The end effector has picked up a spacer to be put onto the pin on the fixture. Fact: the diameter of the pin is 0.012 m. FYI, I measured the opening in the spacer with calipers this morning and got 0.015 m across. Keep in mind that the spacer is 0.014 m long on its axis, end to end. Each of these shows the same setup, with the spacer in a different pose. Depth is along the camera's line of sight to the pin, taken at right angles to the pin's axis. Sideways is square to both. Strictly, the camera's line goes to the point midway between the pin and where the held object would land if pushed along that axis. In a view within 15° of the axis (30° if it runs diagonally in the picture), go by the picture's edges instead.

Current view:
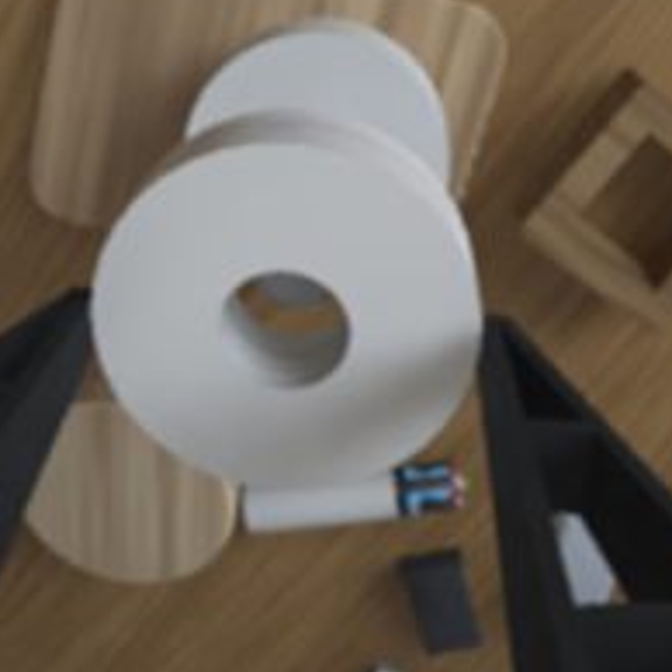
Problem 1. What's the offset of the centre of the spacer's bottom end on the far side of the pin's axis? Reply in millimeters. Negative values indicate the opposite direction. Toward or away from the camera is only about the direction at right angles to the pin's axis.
0
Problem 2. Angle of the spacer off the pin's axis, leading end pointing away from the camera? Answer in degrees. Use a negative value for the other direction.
0
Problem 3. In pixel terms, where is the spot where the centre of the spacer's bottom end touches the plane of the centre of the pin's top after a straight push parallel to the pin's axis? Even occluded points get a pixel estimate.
[295, 271]

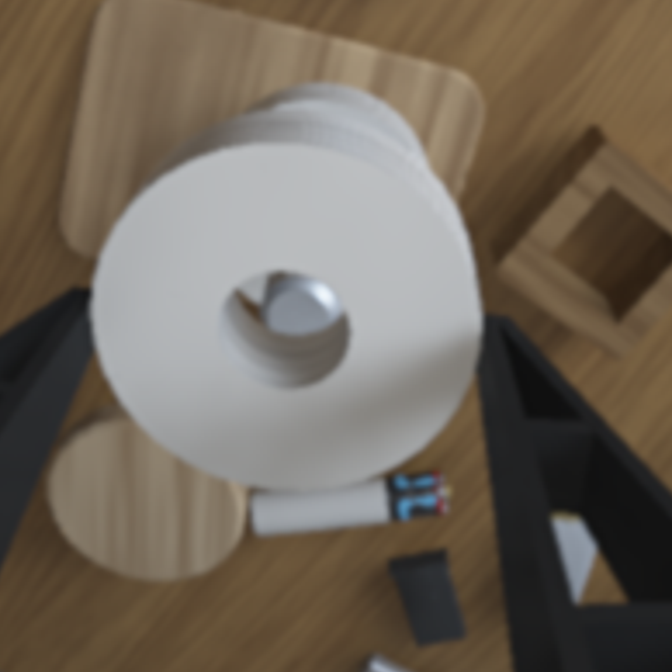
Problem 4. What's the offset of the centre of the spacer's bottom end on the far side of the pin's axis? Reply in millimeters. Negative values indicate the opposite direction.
-16
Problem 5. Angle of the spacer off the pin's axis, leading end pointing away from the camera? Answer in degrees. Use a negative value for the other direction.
0
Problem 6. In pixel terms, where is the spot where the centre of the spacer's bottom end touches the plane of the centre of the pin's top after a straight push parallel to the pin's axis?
[305, 216]

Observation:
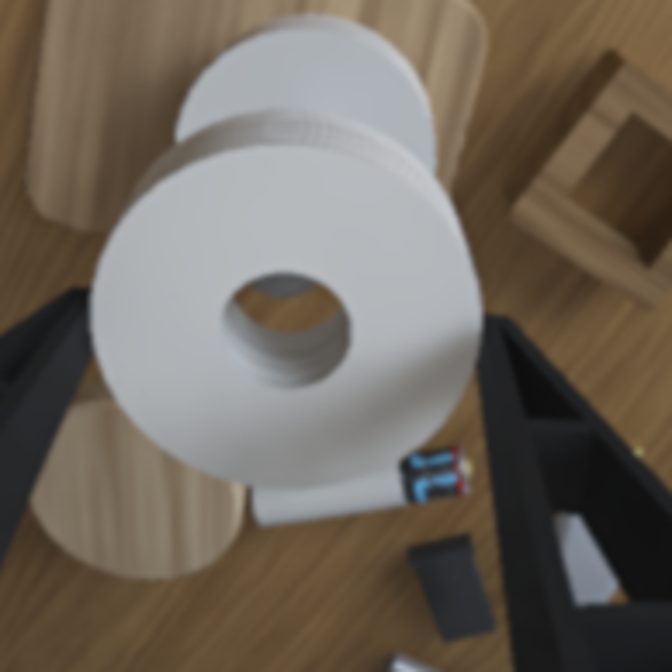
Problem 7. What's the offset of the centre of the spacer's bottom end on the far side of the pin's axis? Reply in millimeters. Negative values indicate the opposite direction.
0
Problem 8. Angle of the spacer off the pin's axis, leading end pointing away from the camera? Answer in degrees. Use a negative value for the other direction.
0
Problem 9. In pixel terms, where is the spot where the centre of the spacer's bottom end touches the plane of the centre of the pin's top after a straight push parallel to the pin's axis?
[292, 261]

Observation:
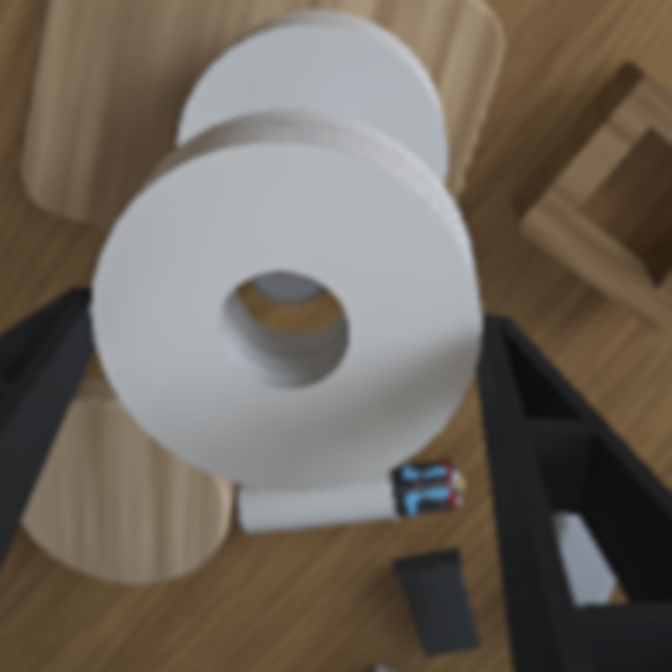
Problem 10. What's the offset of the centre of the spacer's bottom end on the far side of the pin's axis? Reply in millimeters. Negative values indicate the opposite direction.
2
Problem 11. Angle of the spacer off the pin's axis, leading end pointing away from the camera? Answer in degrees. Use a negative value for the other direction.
0
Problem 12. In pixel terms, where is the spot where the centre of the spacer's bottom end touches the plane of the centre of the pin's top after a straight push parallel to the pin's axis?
[294, 279]

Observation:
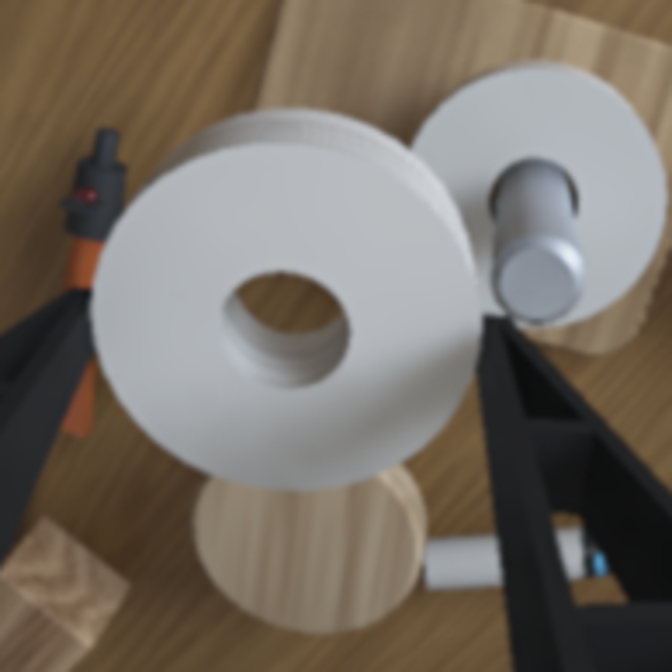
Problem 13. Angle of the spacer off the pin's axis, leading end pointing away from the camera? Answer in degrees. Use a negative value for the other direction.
-4
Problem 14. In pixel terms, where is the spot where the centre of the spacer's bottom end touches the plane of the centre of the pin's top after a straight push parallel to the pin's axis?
[299, 271]

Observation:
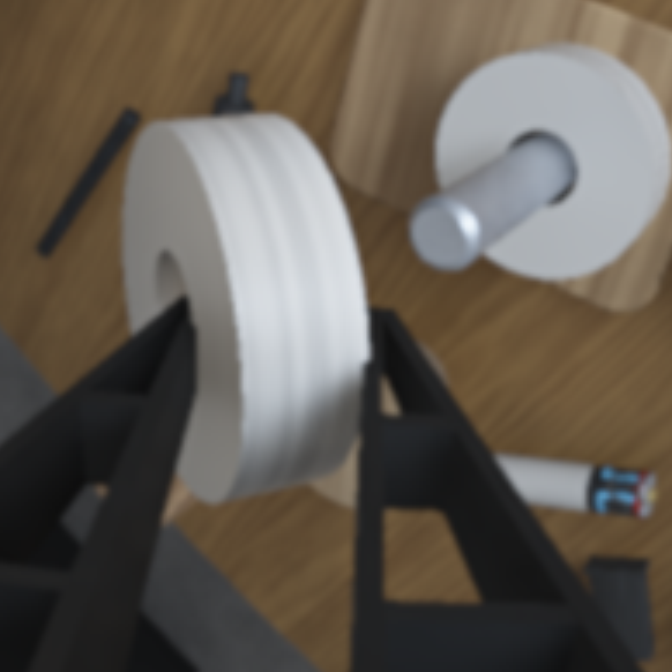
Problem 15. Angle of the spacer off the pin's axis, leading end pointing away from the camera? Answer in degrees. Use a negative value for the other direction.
-25
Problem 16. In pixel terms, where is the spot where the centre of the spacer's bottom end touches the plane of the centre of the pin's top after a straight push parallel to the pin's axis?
[435, 205]

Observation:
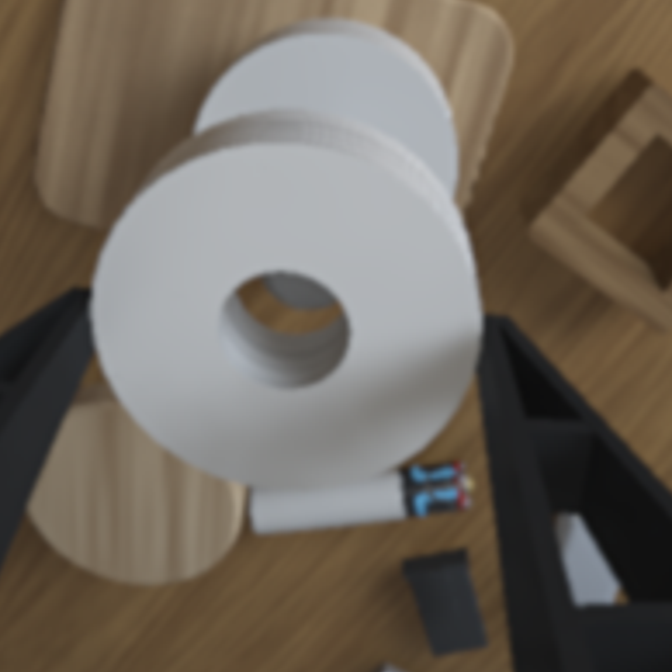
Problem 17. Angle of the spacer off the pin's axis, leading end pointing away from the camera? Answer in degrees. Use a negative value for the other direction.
0
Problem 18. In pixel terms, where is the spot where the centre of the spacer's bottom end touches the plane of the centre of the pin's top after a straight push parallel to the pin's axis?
[295, 272]

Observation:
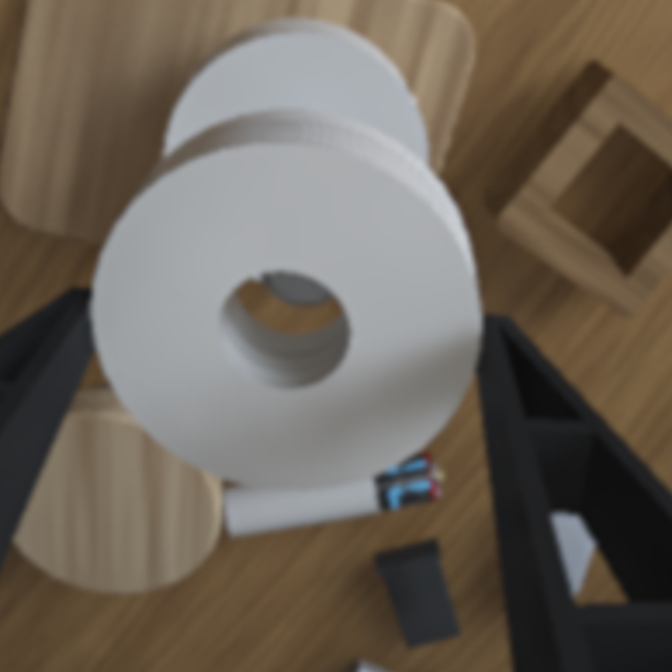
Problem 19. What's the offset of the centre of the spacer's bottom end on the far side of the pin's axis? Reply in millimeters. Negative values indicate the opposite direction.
0
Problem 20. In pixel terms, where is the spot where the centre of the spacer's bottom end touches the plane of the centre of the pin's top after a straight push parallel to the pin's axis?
[292, 269]
